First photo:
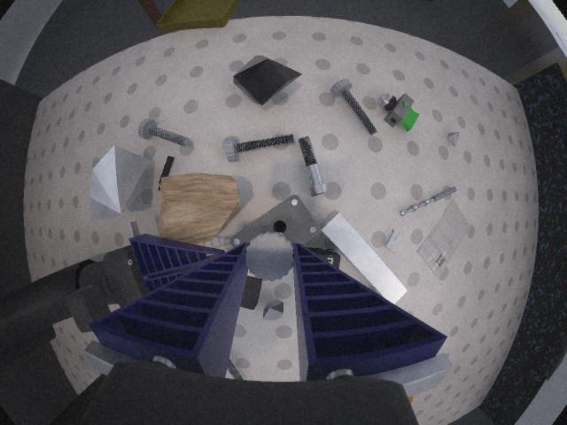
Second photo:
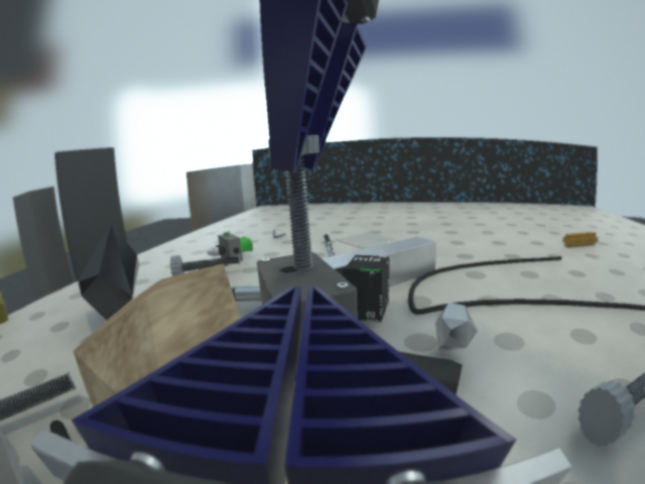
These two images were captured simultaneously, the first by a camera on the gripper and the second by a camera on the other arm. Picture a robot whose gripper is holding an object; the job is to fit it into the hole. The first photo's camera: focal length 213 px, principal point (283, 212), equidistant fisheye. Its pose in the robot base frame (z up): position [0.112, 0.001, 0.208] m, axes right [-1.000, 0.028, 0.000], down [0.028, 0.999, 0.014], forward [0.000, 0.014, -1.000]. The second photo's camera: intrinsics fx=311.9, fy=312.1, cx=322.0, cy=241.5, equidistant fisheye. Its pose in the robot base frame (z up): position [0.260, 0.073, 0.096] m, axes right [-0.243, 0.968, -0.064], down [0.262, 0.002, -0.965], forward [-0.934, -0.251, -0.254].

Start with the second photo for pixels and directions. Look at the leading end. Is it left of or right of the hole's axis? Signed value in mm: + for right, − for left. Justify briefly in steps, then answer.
Leading end at (303, 266), hole at (289, 269)
Gap along the axis ≈ 2.2 mm
Pushed straight in, it lands at (304, 270)
Its miss has a component of 14.7 px right
Scale that way ≈ 1.91 px/mm
Offset = 14.7 / 1.91 = 7.7 mm
Final answer: 7.7
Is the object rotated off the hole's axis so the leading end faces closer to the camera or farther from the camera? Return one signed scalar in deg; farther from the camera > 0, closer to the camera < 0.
3
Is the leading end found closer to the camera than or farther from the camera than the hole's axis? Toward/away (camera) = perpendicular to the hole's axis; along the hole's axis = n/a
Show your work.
Leading end at (303, 266), hole at (289, 269)
Gap along the axis ≈ 2.2 mm
Pushed straight in, it lands at (304, 270)
Its miss has a component of 2.3 px closer to the camera
Scale that way ≈ 0.64 px/mm
Offset = 2.3 / 0.64 = 3.6 mm
Final answer: Closer
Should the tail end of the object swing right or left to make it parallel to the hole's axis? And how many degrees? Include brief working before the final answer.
Leading end at (303, 266)
30 mm back along its center line: (298, 209)
If it were straight, that would be at (298, 208)
The difference has a component of 0.4 px left
At about 2.04 px/mm, that's 0.4 / 2.04 = 0.2 mm
Its tail end leans asin(0.2 / 30) = 0° that way
Final answer: 0°
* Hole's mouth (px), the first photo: (279, 227)
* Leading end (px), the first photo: (279, 238)
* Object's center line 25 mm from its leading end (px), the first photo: (276, 243)
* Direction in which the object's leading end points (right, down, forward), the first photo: [0.05, -0.03, 1.00]
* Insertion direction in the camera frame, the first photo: [0.00, -0.01, 1.00]
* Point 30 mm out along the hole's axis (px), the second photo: (283, 213)
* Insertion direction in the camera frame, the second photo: [0.06, 0.97, 0.25]
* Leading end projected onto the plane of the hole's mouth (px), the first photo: (279, 237)
